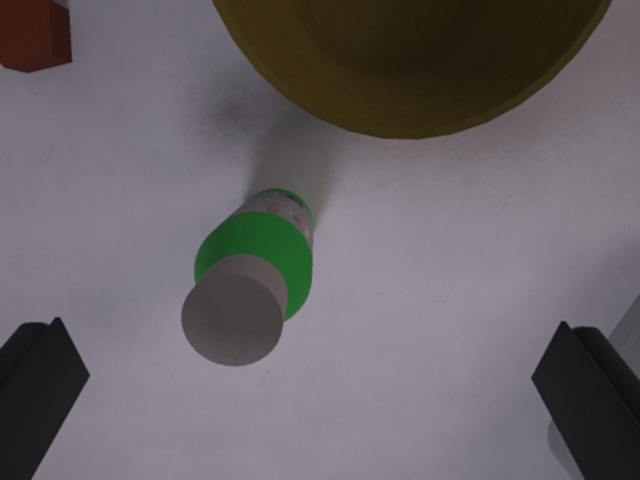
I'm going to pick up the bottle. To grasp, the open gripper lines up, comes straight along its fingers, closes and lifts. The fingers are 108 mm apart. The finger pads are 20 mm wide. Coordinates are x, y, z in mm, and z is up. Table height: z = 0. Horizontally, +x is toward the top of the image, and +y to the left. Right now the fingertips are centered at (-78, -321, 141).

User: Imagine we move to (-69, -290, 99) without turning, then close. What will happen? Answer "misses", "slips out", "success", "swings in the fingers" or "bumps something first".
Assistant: success

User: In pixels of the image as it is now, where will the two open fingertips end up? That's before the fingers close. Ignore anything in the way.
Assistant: (51, 258) and (381, 261)
